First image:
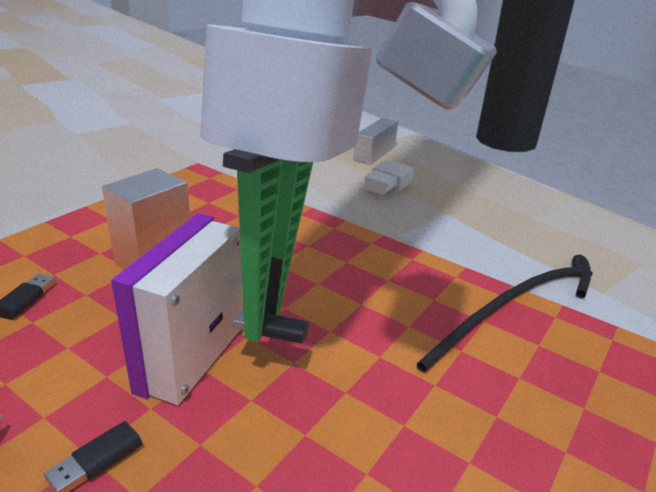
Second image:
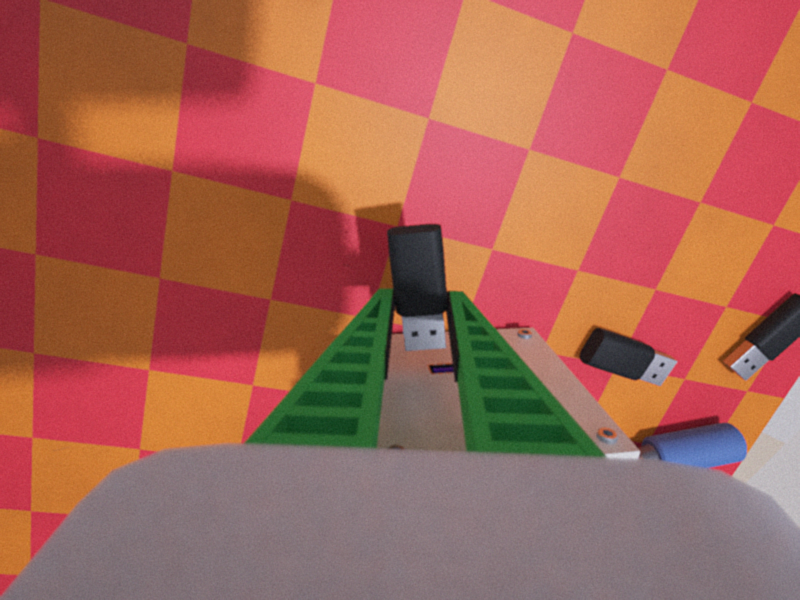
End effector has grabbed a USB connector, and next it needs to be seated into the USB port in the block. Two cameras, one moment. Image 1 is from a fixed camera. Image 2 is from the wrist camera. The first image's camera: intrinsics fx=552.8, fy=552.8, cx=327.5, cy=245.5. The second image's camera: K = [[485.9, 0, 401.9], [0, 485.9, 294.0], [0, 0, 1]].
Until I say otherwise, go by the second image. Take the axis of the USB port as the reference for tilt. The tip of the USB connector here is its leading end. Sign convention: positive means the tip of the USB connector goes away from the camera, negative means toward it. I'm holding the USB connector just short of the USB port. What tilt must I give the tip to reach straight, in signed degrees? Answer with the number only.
-2.2

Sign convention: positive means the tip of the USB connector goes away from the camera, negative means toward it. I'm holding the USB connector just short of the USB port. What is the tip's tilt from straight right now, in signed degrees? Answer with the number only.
2.2

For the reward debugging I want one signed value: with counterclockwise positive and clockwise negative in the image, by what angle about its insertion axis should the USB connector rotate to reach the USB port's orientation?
10.7°

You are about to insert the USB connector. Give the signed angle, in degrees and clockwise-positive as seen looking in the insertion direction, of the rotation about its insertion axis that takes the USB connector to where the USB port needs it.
-10.7°

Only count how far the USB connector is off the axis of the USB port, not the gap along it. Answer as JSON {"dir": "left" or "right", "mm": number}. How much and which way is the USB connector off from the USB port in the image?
{"dir": "left", "mm": 8}

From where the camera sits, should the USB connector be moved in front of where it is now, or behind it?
behind
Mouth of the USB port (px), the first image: [216, 322]
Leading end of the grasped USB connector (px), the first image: [237, 319]
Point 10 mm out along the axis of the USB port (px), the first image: [233, 327]
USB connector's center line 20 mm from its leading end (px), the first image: [274, 326]
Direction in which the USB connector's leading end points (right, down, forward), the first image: [-0.97, -0.16, 0.17]
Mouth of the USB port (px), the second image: [449, 368]
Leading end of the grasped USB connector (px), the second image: [425, 346]
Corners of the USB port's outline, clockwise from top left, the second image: [428, 365], [467, 362], [471, 371], [431, 373]
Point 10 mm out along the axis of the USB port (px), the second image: [452, 339]
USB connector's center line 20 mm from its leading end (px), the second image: [419, 285]
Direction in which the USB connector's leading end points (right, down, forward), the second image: [0.10, 0.90, 0.42]
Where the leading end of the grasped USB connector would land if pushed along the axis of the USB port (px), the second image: [424, 368]
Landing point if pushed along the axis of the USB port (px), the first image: [224, 315]
